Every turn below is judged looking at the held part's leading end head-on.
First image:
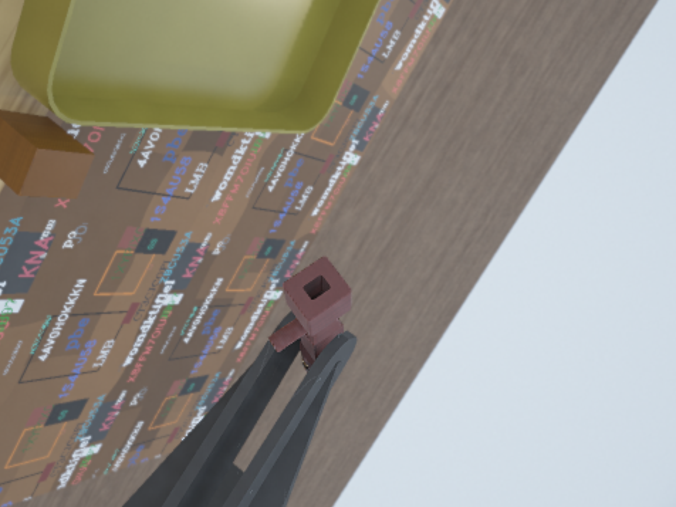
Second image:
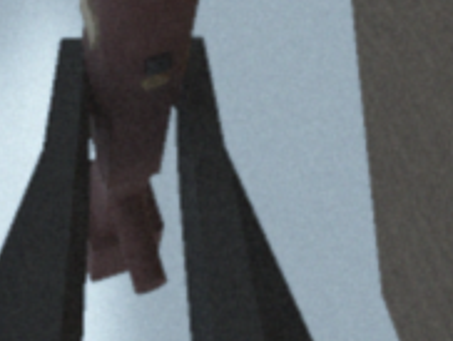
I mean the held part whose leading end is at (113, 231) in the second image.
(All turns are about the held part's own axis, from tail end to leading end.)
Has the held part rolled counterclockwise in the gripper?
no

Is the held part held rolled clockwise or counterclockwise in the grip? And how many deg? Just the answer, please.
clockwise, 17°

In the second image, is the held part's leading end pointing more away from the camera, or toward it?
away
